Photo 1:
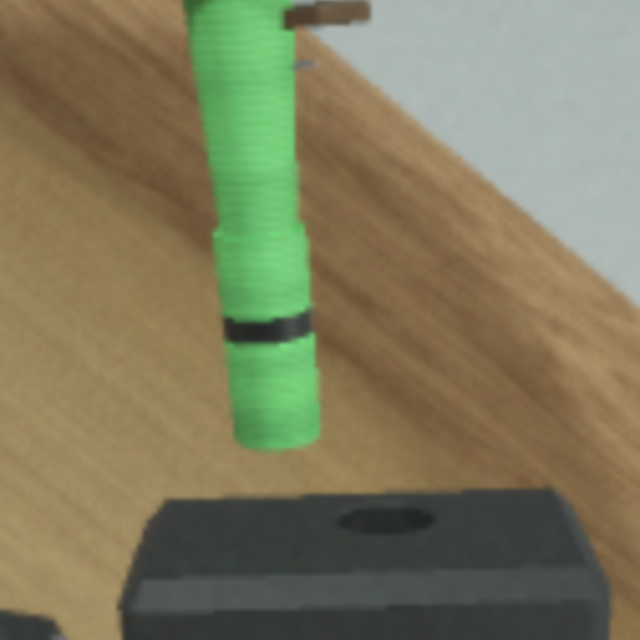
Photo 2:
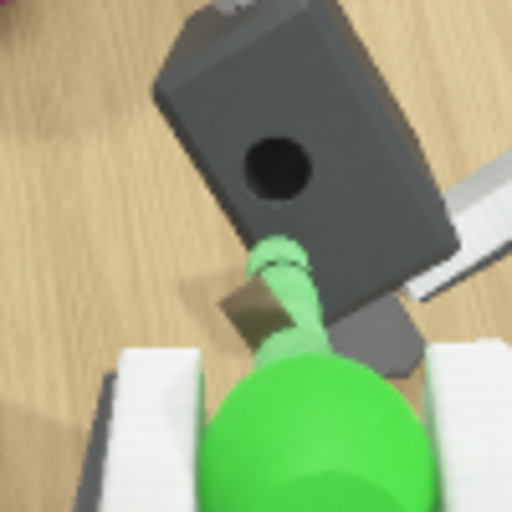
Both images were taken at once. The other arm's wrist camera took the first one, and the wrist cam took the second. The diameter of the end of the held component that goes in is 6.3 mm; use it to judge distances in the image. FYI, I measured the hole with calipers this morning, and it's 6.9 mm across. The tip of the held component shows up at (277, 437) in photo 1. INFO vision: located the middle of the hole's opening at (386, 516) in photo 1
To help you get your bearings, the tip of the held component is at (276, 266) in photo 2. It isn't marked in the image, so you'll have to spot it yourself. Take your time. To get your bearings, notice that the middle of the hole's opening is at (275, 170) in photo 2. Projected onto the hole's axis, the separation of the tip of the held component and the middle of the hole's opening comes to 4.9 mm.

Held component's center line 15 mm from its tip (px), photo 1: (258, 225)
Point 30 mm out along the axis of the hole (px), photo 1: (380, 58)
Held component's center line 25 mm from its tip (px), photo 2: (292, 353)
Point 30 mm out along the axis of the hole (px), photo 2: (272, 252)
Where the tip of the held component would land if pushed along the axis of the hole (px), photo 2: (277, 253)
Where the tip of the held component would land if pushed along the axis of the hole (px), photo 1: (280, 500)
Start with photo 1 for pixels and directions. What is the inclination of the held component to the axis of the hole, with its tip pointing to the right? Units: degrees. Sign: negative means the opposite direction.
+2
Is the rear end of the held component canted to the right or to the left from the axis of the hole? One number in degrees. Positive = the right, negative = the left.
-2
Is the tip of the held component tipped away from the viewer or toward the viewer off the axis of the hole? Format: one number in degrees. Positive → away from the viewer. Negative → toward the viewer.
+3
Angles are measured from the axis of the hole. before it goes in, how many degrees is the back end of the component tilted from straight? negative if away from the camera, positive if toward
+3°
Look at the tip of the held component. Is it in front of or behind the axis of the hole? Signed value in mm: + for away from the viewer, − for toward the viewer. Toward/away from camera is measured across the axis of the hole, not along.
+4.5
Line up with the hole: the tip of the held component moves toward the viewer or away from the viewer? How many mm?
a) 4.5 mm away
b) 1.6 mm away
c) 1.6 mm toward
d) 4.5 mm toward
d
